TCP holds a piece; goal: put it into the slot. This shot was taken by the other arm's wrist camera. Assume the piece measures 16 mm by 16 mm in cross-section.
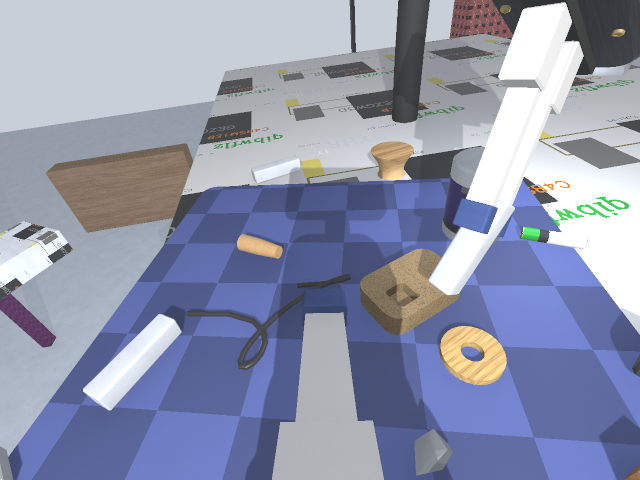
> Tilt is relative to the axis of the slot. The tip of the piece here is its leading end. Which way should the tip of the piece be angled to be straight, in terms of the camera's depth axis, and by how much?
Away from the camera, 27°

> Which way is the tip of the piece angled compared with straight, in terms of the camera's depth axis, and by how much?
Toward the camera, 27°

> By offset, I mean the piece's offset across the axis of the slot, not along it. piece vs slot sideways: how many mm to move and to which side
24.6 mm, left

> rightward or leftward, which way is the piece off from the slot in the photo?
rightward

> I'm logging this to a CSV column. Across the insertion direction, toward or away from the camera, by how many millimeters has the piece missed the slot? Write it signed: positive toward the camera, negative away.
4.3

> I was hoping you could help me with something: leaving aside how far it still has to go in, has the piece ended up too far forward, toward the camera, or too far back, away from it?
forward

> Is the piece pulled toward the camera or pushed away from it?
pulled

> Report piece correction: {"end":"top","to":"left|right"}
{"end":"top","to":"left"}

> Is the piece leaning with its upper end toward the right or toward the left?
Its upper end is leaning toward the right.
